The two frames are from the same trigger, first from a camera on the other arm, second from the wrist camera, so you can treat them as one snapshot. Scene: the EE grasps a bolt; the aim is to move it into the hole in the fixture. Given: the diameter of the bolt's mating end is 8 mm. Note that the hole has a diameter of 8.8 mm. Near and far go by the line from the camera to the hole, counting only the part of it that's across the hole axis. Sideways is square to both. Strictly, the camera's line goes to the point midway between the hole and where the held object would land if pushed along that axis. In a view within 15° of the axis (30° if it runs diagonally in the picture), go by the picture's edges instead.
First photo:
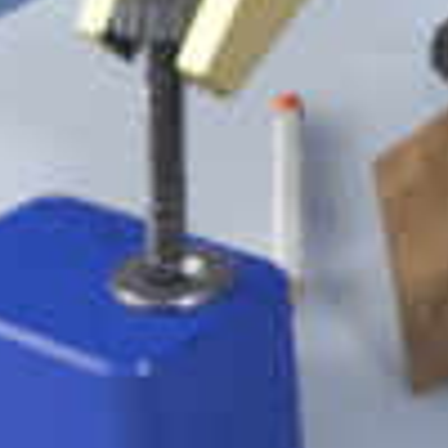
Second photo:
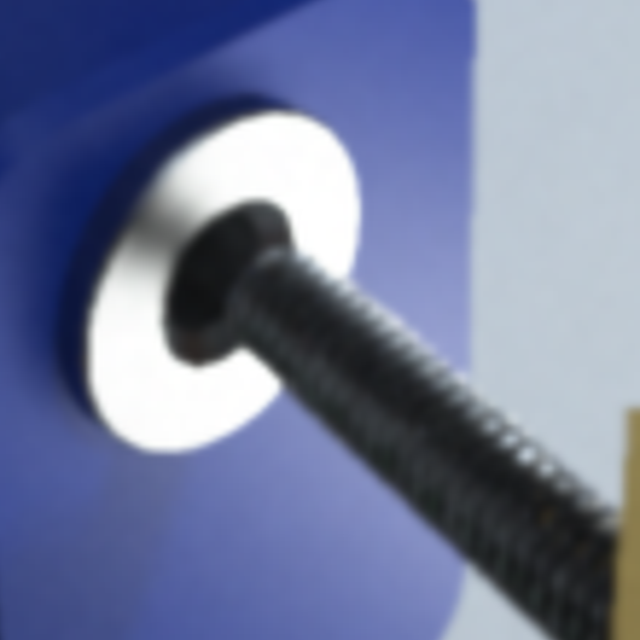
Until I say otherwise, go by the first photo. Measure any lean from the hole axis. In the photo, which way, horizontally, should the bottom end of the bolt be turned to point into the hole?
Right
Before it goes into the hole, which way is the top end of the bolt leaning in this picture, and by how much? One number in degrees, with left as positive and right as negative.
-6°
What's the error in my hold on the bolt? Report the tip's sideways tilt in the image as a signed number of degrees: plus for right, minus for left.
-6°
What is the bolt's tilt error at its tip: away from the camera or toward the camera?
The tip is off by 7° toward the camera.
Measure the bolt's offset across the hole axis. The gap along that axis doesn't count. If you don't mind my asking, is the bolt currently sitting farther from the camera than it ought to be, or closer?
closer
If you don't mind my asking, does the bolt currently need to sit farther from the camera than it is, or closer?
farther
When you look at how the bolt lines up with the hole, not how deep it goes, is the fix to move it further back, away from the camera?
Yes
